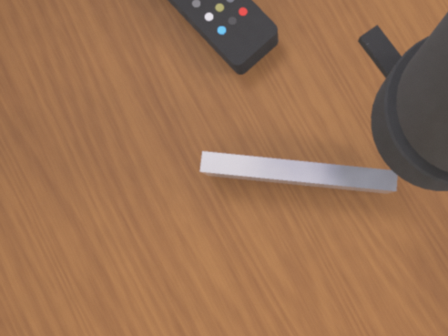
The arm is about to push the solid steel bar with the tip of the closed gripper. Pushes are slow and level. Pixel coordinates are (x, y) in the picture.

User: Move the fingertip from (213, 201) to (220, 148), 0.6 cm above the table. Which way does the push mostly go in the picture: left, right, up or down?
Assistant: up

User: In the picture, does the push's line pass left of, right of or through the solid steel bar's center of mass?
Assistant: Left of it

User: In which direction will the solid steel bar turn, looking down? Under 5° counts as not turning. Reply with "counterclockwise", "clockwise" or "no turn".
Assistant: clockwise
